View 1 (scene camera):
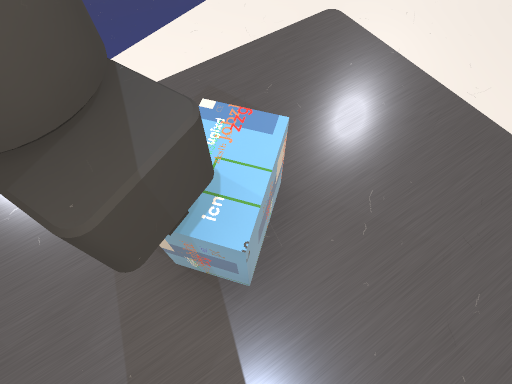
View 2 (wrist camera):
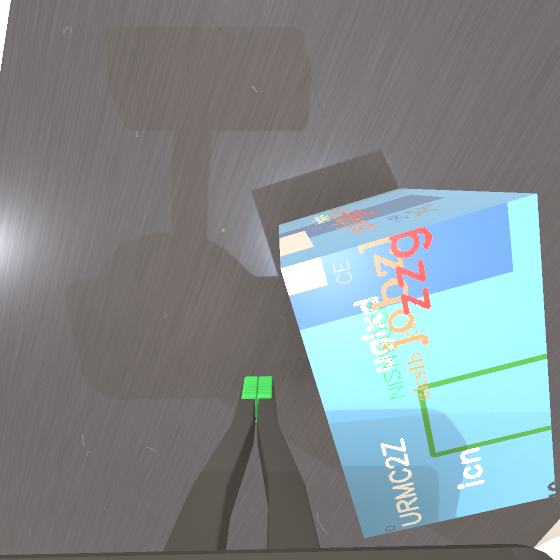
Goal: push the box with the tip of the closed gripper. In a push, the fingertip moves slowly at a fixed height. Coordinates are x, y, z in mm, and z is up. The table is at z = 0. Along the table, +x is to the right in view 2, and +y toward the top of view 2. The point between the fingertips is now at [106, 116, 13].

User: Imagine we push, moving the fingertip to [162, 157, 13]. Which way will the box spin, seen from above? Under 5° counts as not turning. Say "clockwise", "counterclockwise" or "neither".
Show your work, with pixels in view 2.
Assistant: The push goes from [259, 388] to [381, 309].
In view 2, it goes mostly right.
The center of mass is at [385, 329]. Projected to the push's height, it's at [366, 304].
The push's line passes below the center of mass.
Pushing right, below the center of mass, turns it counterclockwise.
Answer: counterclockwise

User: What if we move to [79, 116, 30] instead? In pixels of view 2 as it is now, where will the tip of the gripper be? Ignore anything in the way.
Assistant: [194, 414]

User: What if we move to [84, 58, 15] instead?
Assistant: [218, 484]
